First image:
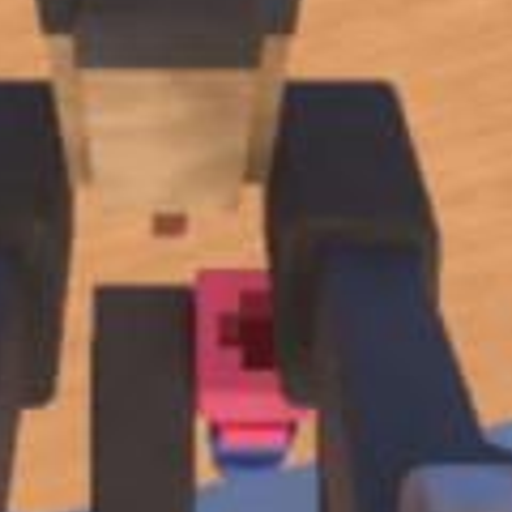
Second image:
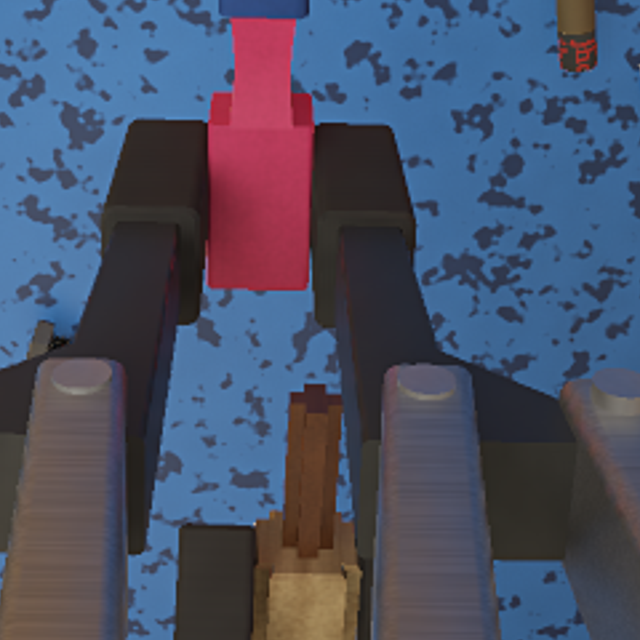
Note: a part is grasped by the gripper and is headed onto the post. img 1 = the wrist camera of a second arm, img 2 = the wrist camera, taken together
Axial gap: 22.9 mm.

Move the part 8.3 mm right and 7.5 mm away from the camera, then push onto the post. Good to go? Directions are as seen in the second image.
Yes. It's already straight, so go ahead.

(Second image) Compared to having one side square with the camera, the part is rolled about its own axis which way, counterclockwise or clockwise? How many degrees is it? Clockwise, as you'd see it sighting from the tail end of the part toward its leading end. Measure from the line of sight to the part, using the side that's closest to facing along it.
0°
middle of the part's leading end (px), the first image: (258, 329)
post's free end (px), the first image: (169, 196)
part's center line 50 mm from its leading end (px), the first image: (249, 399)
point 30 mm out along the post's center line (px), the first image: (169, 271)
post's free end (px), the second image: (315, 398)
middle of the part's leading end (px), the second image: (258, 268)
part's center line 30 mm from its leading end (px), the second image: (263, 33)
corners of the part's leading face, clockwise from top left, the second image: (211, 246), (306, 248), (308, 292), (206, 290)
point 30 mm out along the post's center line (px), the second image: (328, 194)
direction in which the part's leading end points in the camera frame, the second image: [-0.03, 0.95, 0.32]
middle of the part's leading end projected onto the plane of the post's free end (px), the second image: (251, 427)
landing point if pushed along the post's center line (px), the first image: (269, 278)

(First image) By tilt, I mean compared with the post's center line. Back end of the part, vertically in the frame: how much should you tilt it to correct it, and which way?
2°, down

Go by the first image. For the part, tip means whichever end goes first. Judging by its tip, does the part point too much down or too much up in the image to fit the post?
down
